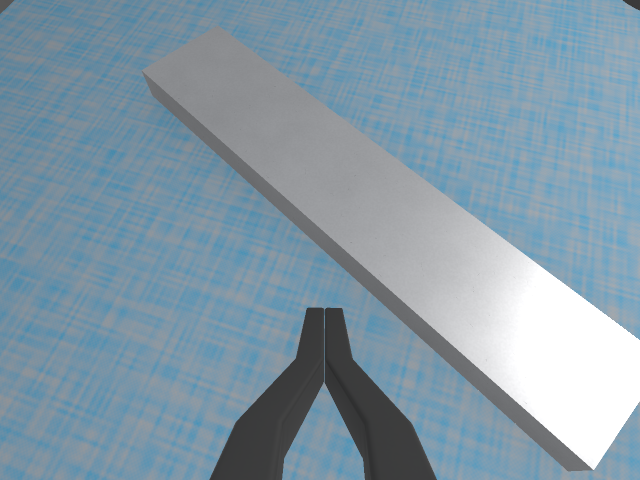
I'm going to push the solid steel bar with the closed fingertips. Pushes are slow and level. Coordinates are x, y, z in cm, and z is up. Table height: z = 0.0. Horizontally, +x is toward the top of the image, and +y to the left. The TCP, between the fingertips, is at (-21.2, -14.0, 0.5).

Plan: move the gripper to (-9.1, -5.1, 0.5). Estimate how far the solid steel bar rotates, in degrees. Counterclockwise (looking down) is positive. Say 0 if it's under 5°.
0

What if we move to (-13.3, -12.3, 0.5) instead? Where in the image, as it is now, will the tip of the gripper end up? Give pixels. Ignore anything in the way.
(283, 139)

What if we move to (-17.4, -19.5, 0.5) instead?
(466, 224)
